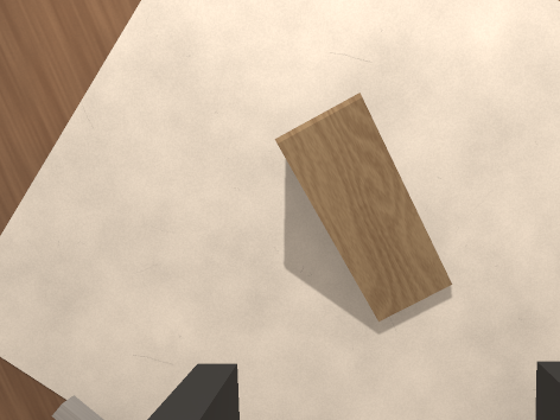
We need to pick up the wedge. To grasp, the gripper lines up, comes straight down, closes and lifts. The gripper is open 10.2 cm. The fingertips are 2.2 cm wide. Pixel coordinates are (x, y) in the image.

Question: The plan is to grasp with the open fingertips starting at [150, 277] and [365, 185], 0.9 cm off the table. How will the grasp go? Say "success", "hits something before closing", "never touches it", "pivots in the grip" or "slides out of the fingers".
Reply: hits something before closing
